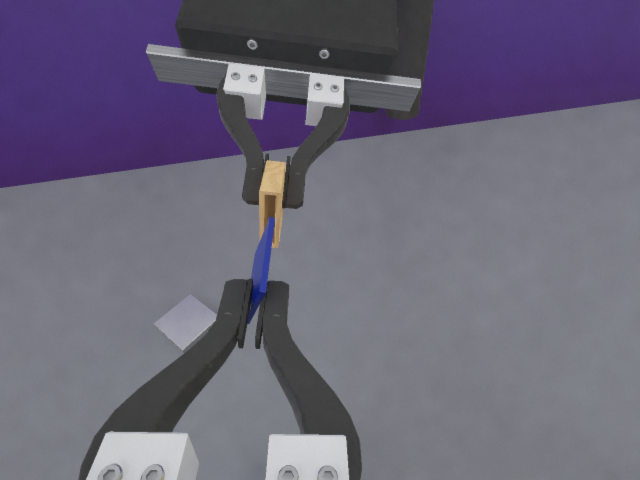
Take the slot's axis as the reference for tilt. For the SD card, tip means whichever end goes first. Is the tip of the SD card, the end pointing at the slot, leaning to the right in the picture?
No
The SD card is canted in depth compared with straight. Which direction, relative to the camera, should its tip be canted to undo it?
Away from the camera
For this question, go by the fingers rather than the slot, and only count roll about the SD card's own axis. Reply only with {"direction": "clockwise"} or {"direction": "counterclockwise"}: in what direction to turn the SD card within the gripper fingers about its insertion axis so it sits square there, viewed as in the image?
{"direction": "counterclockwise"}
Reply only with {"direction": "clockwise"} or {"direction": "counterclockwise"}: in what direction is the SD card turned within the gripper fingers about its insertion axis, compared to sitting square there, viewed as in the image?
{"direction": "clockwise"}
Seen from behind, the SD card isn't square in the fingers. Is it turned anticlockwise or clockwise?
clockwise
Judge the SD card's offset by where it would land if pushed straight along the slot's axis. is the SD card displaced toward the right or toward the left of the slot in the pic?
toward the left
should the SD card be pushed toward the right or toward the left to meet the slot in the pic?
toward the right
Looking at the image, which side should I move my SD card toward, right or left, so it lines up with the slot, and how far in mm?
Right, 0.9 mm
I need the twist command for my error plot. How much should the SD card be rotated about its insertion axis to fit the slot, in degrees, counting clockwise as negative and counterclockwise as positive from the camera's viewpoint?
14.8°
